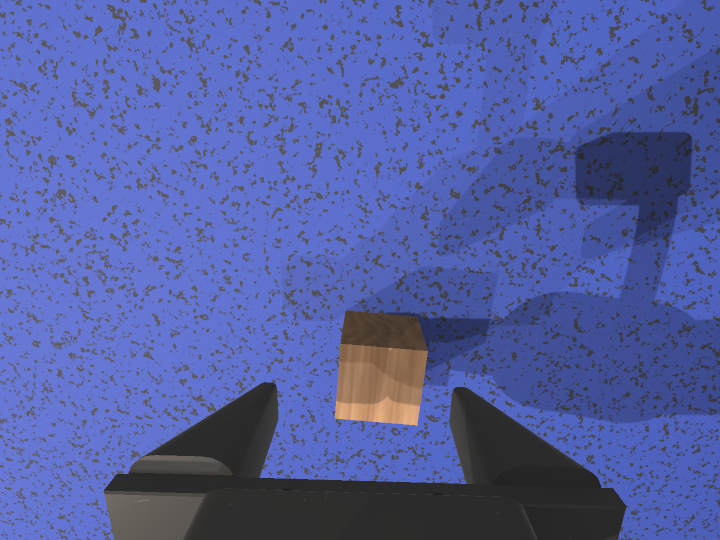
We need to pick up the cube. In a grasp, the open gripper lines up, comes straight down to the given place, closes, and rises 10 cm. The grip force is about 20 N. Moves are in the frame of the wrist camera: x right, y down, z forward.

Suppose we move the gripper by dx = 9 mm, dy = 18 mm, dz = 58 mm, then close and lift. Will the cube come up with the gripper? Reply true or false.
true

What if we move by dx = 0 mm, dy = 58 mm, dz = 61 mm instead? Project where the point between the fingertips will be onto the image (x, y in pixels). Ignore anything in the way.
[362, 475]
